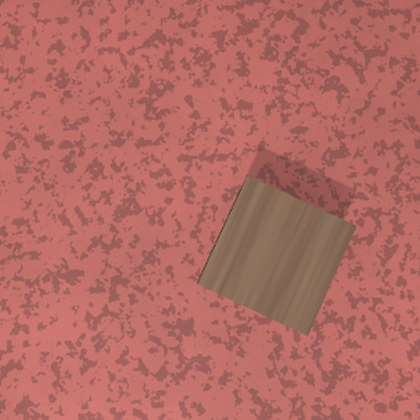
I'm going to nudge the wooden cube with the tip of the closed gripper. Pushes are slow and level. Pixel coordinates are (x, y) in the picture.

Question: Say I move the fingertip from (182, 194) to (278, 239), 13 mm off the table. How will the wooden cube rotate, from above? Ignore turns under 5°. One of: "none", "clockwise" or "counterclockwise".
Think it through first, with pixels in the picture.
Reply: In the picture, it goes mostly right.
The center of mass is at (269, 256).
The push's line passes above the center of mass.
Pushing right, above the center of mass, turns it clockwise.
Answer: clockwise
